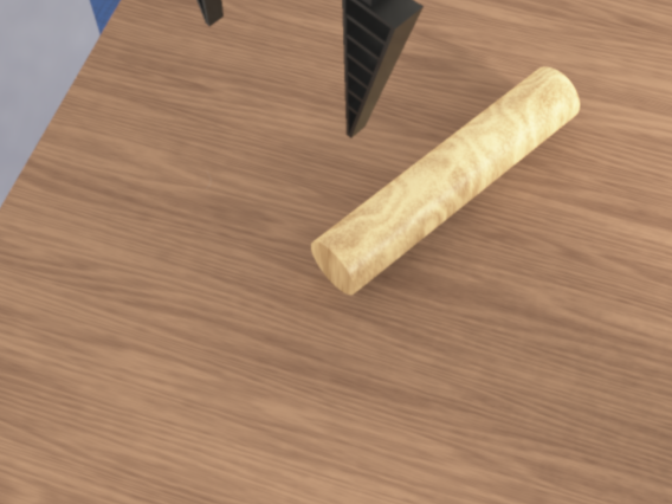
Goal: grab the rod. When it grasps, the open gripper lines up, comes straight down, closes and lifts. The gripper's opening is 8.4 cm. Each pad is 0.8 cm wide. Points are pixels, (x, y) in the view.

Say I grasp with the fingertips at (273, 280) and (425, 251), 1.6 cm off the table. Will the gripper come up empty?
Yes
